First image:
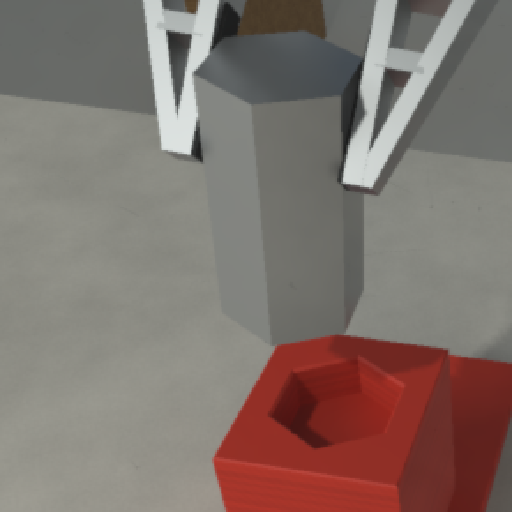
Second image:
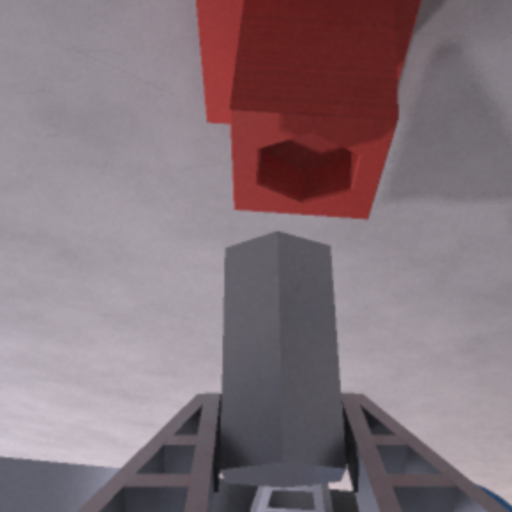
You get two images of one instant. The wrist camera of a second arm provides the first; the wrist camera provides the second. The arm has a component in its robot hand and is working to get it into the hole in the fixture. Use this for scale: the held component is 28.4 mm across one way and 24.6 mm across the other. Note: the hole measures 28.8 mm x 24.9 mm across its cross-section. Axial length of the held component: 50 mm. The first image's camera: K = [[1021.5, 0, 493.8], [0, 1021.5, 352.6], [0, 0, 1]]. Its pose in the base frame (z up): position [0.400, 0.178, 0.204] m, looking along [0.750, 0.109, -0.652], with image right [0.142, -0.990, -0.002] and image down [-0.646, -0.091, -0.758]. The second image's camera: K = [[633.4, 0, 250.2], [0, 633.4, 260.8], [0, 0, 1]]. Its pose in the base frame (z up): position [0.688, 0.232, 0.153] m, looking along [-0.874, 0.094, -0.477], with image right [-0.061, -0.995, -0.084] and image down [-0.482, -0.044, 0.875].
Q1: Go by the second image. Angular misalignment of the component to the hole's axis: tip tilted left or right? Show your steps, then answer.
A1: Tip at (277, 261)
30 mm back along its center line: (280, 381)
If it were straight, that would be at (269, 381)
The difference has a component of 11.5 px right
At about 4.57 px/mm, that's 11.5 / 4.57 = 2.5 mm
Its back end leans asin(2.5 / 30) = 5° that way, so its tip points left
=> Left
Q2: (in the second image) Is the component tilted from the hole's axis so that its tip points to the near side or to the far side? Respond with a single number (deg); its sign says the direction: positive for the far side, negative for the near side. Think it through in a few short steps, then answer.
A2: If it were straight, the component would be seen about 61° from end-on
It's seen about 61° from end-on
Its back end leans 61 - 61 = 0°
=> 0
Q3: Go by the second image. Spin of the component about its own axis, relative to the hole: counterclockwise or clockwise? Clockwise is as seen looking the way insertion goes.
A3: Counterclockwise
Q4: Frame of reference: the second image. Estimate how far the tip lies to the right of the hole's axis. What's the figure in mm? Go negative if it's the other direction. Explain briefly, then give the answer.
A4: Tip at (277, 261), hole at (306, 170)
Gap along the axis ≈ 26.9 mm
Pushed straight in, it lands at (284, 171)
Its miss has a component of 22.0 px left
Scale that way ≈ 3.83 px/mm
Offset = 22.0 / 3.83 = 5.7 mm
=> -5.7
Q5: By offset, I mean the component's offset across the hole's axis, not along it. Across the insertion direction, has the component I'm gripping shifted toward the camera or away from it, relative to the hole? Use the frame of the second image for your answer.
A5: It has shifted away from the camera.
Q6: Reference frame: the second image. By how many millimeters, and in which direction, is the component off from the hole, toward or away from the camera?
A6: 0.9 mm away from the camera
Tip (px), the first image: (294, 300)
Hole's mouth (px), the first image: (337, 399)
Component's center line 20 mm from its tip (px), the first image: (289, 216)
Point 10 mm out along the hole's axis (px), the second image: (304, 202)
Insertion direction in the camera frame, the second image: [0.08, -0.88, 0.48]
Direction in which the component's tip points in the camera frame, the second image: [0.00, -0.88, 0.48]
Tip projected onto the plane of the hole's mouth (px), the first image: (310, 399)
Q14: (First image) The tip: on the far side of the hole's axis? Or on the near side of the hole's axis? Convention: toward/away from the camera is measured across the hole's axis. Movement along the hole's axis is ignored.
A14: Far side
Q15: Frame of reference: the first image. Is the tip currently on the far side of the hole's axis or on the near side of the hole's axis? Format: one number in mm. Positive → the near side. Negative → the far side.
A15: -1.4
